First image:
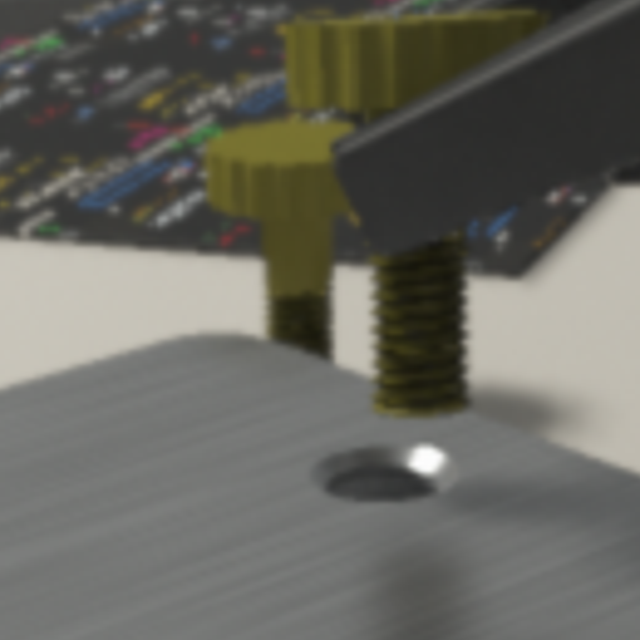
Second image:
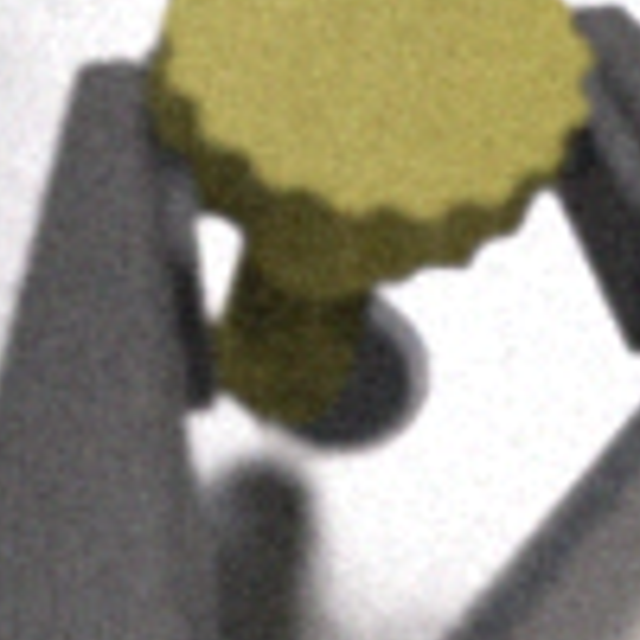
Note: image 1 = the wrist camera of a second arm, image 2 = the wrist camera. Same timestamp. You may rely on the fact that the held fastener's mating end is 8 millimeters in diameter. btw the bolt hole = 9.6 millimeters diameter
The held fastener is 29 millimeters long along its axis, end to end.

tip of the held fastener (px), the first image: [421, 409]
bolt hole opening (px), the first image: [383, 473]
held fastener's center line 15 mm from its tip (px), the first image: [418, 210]
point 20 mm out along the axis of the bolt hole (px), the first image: [382, 227]
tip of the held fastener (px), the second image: [276, 366]
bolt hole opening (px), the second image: [333, 368]
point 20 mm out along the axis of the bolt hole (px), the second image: [339, 182]
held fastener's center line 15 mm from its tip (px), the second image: [322, 212]
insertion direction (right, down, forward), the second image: [0.04, 0.58, 0.82]
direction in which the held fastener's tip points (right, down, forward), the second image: [-0.12, 0.60, 0.79]
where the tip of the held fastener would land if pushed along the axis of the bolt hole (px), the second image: [277, 421]
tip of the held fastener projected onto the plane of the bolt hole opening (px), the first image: [420, 490]
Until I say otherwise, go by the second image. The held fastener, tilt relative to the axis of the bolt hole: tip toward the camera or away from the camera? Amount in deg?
2 degrees toward
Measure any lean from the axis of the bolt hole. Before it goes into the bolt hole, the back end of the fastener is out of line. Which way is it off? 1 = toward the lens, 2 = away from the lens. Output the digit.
2
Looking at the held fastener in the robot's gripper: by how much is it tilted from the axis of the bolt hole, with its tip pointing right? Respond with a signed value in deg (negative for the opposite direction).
-9
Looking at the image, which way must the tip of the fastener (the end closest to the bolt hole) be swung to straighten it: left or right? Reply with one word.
right
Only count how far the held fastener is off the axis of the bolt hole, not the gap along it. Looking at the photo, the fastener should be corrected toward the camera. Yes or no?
No
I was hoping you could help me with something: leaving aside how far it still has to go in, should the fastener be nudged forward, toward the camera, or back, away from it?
back
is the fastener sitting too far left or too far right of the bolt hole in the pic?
too far left
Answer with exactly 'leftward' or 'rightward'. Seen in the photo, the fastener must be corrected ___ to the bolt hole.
rightward
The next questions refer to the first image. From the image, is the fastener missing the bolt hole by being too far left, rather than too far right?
No
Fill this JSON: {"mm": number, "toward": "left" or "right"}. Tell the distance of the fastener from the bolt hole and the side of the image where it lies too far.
{"mm": 3.0, "toward": "right"}
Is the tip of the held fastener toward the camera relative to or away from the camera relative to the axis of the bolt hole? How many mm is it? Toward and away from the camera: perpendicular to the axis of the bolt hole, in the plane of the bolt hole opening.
3.8 mm toward
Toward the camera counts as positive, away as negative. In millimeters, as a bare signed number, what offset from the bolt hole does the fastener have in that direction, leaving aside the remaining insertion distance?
3.8
